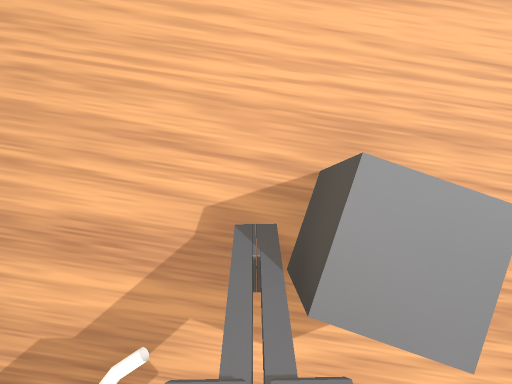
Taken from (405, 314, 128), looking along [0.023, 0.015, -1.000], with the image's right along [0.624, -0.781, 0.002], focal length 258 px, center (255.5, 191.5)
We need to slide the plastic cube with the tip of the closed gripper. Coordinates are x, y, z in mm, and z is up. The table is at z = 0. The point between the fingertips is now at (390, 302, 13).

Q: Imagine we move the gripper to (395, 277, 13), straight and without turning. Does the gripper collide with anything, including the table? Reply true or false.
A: true

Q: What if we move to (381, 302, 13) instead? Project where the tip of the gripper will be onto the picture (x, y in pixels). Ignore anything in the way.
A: (242, 258)

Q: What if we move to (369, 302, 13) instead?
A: (226, 279)

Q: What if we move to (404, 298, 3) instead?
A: (280, 222)
